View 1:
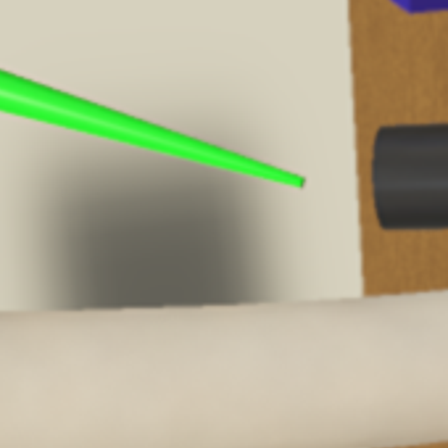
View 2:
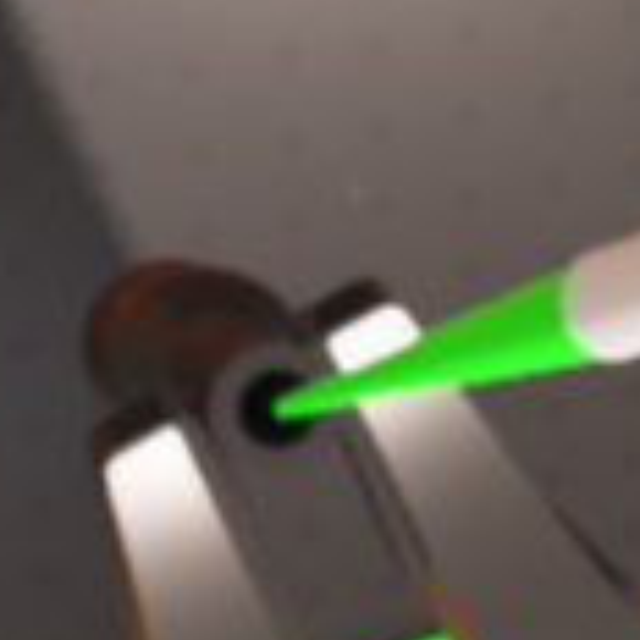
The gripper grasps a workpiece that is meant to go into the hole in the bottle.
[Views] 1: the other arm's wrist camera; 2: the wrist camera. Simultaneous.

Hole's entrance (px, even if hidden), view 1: (384, 177)
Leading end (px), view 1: (302, 182)
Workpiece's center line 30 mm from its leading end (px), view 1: (50, 105)
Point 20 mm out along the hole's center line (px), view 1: (195, 183)
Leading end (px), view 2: (282, 407)
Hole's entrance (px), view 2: (277, 408)
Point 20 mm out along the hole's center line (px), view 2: (310, 428)
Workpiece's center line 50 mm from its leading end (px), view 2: (588, 310)
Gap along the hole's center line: 8.7 mm
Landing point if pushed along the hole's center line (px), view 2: (268, 399)
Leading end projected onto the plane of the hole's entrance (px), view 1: (386, 180)
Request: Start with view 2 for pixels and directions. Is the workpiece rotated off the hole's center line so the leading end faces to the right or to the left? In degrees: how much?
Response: Left, 15°
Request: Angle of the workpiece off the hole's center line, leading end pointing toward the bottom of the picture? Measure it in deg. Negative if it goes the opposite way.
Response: +10
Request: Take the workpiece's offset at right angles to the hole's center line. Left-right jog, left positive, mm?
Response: -0.7 mm
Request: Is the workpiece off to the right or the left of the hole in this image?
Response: The left
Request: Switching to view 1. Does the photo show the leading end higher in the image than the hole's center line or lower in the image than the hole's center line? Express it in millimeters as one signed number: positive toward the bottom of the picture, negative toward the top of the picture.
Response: +0.2
